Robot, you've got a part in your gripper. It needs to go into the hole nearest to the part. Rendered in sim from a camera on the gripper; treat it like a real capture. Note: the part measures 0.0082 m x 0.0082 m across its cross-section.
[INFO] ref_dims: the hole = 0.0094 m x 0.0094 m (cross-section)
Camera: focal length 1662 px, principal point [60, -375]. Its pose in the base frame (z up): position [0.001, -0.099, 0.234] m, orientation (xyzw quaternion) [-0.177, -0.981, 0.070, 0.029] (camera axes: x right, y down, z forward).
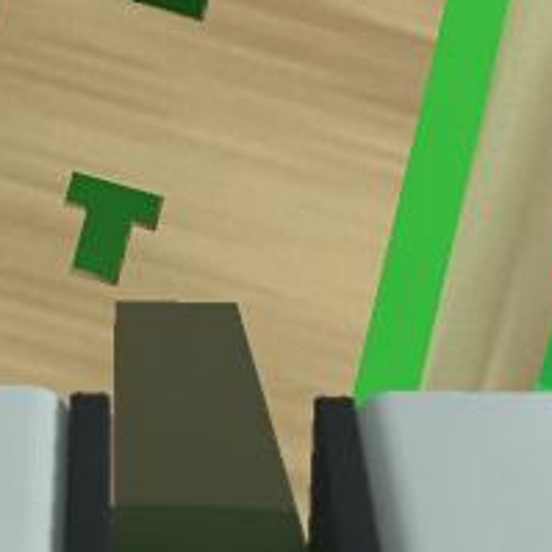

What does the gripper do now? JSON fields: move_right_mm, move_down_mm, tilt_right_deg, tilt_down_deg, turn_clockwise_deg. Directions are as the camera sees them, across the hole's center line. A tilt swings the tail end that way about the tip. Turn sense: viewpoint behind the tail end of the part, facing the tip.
{"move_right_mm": -1.7, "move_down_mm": 2.0, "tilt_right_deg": 4, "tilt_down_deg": 1, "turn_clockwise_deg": 15}
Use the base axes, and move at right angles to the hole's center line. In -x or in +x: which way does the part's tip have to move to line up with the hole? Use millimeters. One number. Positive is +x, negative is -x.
2.3
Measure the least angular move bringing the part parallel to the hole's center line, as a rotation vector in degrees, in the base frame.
[-2, -3, 0]
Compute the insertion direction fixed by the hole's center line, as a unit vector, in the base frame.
[0.00, 0.00, -1.00]
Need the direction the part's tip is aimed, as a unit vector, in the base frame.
[-0.06, 0.04, -1.00]
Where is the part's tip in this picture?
[176, 364]
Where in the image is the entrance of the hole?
[106, 231]
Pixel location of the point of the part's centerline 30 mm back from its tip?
[196, 530]
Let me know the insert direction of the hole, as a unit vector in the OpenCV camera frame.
[-0.03, 0.15, 0.99]
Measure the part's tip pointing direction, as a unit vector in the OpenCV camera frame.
[0.04, 0.17, 0.99]
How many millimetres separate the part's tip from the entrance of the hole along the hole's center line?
Hard to tell when looking along the axis: about 43 to 61 mm. A look from the side would settle it.
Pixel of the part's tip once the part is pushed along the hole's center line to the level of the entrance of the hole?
[123, 210]
